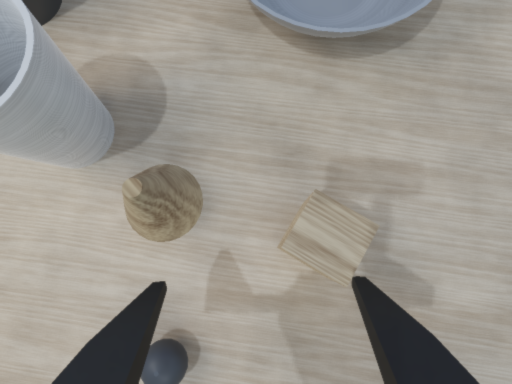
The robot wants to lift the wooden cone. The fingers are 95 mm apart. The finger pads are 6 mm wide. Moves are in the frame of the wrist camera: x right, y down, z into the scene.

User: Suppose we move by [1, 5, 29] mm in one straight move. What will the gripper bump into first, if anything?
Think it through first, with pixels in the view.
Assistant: Path of the gripper's tip: [258, 282] to [259, 276]
Height above the table: 75 mm to 45 mm
After 13 mm, a finger hits the block at [350, 280].
Answer: The block

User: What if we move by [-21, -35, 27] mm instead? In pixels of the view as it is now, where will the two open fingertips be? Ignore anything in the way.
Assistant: [144, 213] and [301, 209]

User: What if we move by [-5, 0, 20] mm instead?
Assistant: [167, 274] and [331, 269]

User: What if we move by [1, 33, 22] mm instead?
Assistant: [179, 328] and [341, 324]

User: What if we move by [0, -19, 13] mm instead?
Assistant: [173, 244] and [344, 239]
